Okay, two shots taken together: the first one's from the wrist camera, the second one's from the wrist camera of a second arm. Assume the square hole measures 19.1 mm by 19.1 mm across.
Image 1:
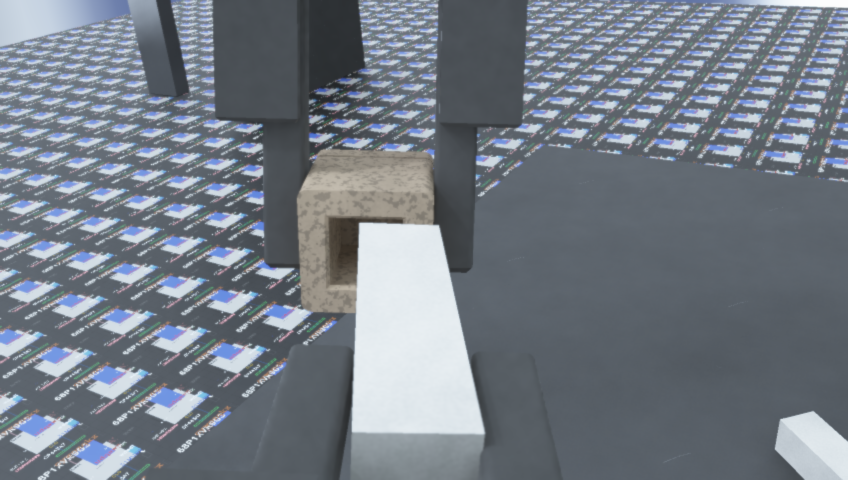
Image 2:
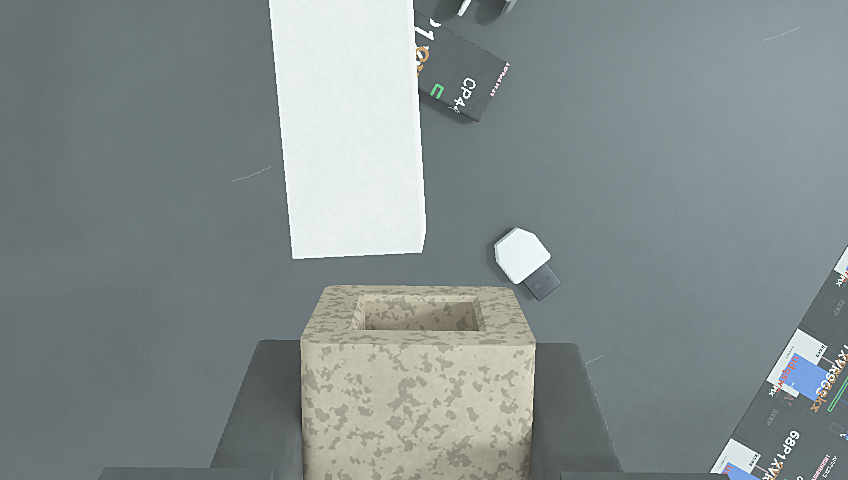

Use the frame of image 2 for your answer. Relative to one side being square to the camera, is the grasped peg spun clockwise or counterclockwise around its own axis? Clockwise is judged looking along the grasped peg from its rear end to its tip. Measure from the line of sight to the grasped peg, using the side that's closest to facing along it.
Clockwise
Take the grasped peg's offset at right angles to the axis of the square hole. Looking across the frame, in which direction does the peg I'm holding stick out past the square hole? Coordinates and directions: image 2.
To the left.
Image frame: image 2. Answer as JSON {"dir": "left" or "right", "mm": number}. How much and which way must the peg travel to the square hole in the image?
{"dir": "right", "mm": 8.8}
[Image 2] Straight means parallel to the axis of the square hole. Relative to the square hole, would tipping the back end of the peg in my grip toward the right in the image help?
Yes
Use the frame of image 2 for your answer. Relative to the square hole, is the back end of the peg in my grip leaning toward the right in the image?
No
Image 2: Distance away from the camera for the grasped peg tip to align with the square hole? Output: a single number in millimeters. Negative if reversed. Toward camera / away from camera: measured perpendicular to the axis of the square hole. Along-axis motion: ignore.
3.6
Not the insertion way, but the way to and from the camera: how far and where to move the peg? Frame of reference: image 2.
3.6 mm farther from the camera
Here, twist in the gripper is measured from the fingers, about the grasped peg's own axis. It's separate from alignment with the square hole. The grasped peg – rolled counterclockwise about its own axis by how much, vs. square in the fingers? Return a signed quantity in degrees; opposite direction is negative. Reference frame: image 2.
-1
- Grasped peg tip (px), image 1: [397, 260]
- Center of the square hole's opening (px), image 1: [365, 254]
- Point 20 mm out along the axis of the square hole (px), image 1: [359, 288]
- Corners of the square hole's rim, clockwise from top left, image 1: [328, 218], [403, 220], [402, 288], [329, 286]
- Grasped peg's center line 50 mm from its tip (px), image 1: [405, 371]
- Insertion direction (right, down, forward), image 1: [0.01, -0.38, 0.92]
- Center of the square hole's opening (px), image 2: [418, 311]
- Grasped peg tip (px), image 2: [364, 243]
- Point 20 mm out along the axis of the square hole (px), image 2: [419, 190]
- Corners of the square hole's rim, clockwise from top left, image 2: [364, 295], [472, 297], [480, 329], [355, 328]
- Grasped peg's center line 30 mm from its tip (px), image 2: [349, 46]
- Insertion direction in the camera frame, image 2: [-0.01, 0.98, 0.19]
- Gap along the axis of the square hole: 12.2 mm
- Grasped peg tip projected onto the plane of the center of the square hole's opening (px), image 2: [364, 317]
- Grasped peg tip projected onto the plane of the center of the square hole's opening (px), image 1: [399, 241]
